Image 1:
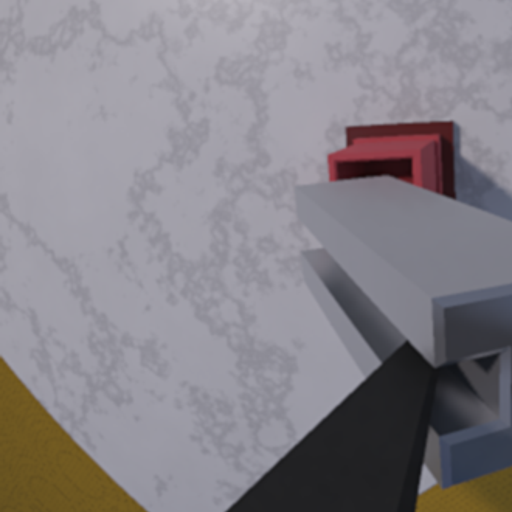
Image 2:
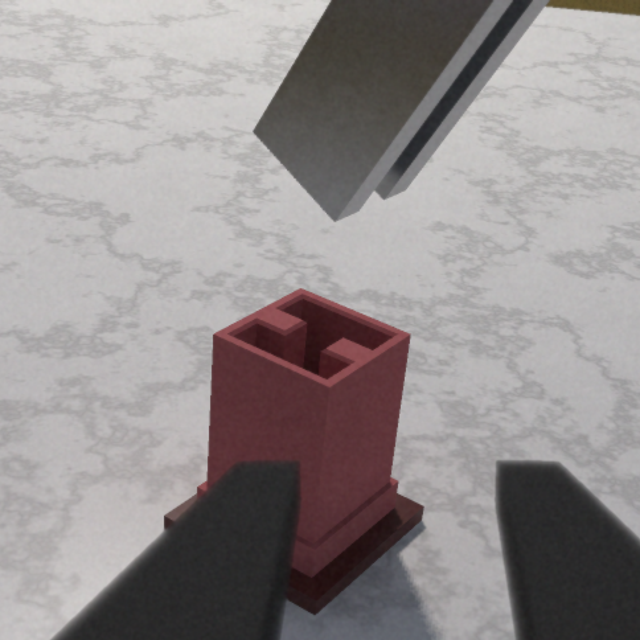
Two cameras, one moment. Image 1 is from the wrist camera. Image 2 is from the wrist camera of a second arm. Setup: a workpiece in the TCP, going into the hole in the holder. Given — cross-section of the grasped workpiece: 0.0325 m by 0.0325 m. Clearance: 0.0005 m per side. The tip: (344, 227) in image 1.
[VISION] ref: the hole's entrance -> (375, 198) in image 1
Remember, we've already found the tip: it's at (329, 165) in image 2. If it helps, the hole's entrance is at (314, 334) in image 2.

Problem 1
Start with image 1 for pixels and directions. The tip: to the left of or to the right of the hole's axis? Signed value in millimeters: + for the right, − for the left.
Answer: 0.0

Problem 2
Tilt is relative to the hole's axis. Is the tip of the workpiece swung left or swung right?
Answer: It's swung left.
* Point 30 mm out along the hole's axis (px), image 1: (359, 213)
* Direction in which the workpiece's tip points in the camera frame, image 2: [-0.50, 0.58, 0.65]
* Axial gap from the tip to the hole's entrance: 52.0 mm
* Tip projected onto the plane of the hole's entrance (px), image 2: (313, 334)
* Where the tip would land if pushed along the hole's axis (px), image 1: (375, 199)

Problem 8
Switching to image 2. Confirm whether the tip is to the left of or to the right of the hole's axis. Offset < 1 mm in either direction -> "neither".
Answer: neither
